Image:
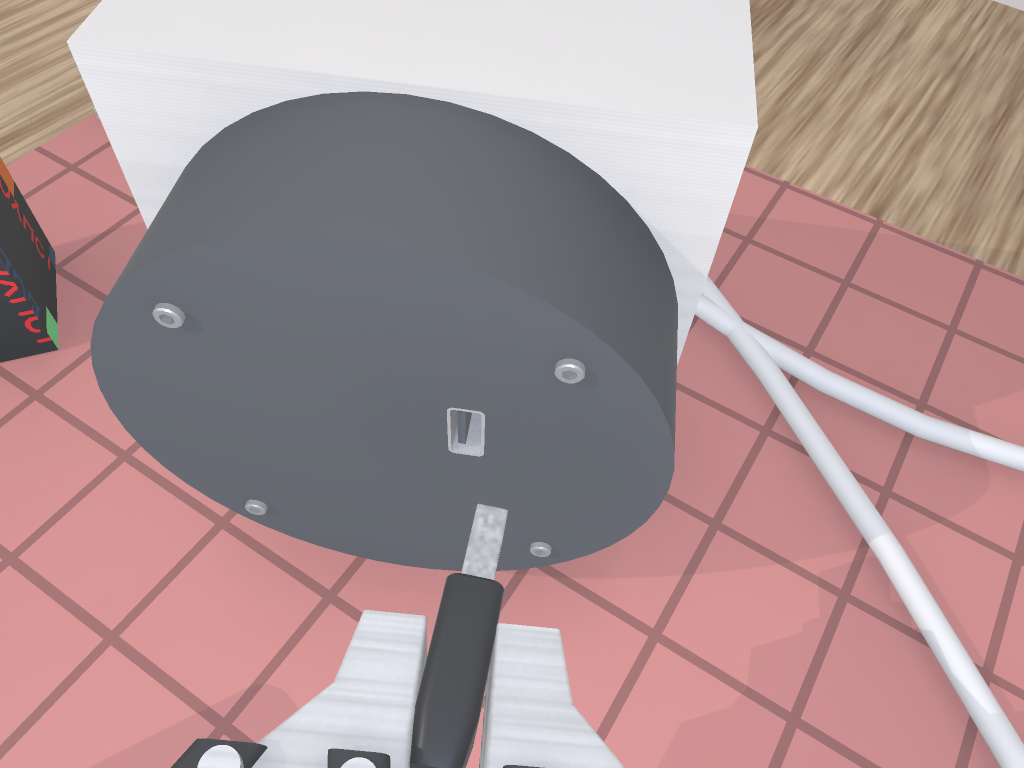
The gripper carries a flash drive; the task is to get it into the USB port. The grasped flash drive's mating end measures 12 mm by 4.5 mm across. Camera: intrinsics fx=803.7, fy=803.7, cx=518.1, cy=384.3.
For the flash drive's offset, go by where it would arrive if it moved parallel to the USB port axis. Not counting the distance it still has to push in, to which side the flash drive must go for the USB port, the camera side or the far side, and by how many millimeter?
To the far side, 4.5 mm.
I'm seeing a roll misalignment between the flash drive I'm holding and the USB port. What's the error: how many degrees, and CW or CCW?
2.7° CW
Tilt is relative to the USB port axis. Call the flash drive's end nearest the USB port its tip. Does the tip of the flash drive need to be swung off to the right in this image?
No.
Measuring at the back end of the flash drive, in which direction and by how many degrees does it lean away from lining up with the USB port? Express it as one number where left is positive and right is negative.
+2.2°
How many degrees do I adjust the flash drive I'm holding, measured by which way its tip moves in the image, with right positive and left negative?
-2.2°
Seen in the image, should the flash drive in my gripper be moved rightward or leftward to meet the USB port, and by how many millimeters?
Leftward, 6.5 mm
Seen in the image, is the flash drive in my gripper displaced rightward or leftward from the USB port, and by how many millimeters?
Rightward, 6.5 mm
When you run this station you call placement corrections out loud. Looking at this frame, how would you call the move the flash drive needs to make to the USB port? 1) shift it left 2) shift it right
1
